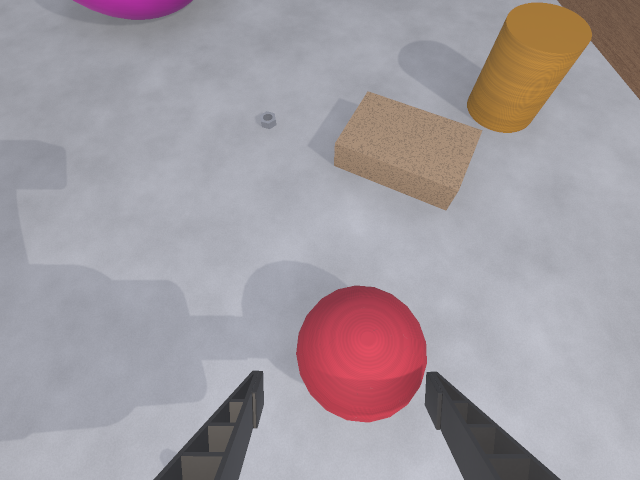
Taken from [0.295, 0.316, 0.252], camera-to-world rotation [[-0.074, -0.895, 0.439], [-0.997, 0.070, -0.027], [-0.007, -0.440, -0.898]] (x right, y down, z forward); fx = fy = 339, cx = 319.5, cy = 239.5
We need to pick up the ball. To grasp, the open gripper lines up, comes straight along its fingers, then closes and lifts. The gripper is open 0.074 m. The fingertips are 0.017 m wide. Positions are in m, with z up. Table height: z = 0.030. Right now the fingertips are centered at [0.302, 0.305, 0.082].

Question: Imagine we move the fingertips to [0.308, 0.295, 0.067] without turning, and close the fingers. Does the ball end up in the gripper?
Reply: Yes

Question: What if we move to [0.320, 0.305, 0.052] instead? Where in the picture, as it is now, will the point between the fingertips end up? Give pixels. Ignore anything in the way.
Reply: [337, 355]

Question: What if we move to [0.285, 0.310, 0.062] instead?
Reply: [335, 427]
